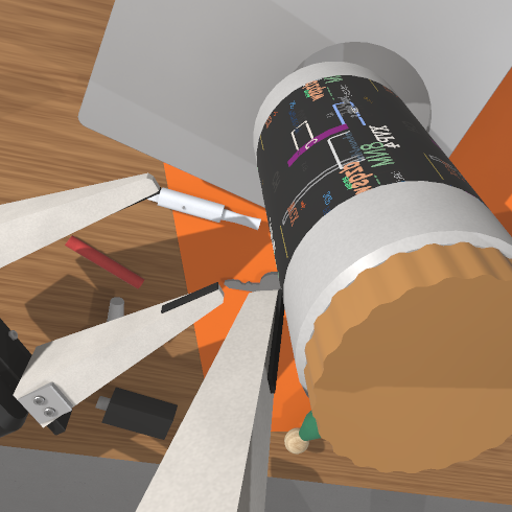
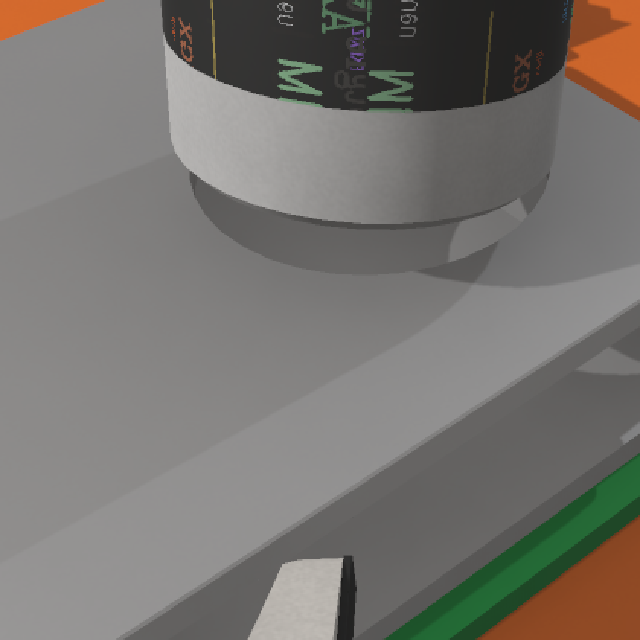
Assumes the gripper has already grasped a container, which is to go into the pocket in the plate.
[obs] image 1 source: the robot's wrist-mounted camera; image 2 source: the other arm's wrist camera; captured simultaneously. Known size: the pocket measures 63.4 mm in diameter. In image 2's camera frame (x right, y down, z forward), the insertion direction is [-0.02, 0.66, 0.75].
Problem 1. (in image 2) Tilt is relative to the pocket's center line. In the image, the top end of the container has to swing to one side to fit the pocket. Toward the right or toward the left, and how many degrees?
Toward the left, 5°
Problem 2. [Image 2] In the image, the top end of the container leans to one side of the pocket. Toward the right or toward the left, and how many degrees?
Toward the right, 5°
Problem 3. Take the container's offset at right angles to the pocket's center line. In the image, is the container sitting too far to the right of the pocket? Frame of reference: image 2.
No
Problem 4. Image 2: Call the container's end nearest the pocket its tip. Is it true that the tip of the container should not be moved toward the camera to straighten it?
Yes
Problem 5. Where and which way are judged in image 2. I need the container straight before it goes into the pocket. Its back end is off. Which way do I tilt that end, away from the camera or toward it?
Toward the camera.
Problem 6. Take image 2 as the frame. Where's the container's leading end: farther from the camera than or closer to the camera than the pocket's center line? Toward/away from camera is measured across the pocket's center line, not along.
closer
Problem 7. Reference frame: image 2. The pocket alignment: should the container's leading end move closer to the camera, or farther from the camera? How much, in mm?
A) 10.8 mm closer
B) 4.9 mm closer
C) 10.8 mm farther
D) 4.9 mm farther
C
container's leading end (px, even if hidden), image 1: (330, 136)
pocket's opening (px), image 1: (355, 118)
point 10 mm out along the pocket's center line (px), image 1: (355, 128)
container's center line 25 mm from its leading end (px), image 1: (342, 163)
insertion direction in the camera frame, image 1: [-0.02, -0.55, 0.84]
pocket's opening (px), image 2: (371, 156)
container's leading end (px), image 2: (365, 145)
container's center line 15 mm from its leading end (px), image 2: (367, 56)
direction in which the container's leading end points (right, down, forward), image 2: [-0.08, 0.79, 0.61]
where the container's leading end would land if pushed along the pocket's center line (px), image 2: (368, 194)
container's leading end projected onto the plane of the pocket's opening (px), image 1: (331, 127)
